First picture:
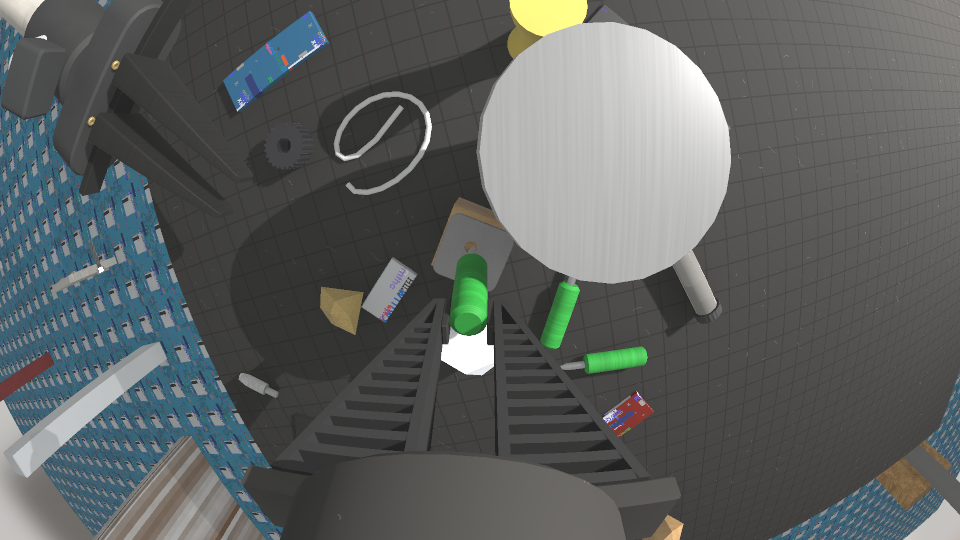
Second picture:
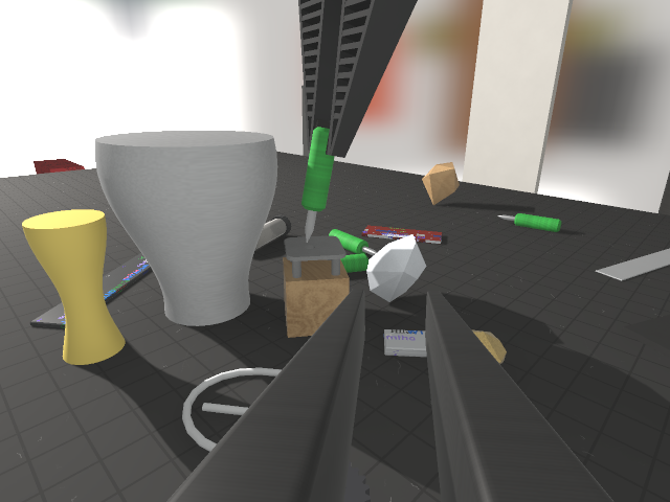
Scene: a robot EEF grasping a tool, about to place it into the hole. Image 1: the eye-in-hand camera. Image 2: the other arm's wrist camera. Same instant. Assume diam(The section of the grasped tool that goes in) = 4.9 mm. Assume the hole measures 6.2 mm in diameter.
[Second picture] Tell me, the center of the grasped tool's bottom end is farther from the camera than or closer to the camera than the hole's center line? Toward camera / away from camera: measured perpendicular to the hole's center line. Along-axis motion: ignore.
farther
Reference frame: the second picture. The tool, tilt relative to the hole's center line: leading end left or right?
left
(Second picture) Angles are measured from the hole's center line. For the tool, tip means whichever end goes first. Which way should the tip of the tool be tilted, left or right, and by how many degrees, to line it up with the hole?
Right, 10 degrees
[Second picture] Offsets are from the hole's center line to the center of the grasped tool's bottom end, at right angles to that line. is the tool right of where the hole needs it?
no
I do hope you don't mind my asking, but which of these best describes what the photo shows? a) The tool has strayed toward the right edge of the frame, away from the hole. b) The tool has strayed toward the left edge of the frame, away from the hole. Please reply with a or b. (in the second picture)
b
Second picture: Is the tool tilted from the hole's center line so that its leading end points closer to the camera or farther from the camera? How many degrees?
closer, 6°
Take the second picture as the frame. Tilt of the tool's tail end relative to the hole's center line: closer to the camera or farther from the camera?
farther
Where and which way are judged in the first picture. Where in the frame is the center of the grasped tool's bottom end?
[473, 246]
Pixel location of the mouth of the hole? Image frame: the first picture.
[470, 247]
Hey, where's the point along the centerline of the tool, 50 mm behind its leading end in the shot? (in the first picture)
[469, 303]
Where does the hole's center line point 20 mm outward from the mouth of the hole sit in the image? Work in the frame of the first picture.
[468, 257]
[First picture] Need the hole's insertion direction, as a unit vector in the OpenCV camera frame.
[0.01, -0.29, 0.96]
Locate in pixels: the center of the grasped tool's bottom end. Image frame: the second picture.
[307, 242]
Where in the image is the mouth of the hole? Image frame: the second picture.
[309, 247]
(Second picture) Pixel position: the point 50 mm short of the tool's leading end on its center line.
[322, 154]
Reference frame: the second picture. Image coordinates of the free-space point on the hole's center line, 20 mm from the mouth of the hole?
[309, 213]
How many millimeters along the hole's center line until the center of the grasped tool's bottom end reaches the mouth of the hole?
2.6 mm
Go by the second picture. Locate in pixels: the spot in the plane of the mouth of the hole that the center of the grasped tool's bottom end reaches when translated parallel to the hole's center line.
[307, 246]
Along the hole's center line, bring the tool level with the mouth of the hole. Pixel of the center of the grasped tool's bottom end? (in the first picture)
[473, 245]
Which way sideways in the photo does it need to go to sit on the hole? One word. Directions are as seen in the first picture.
left
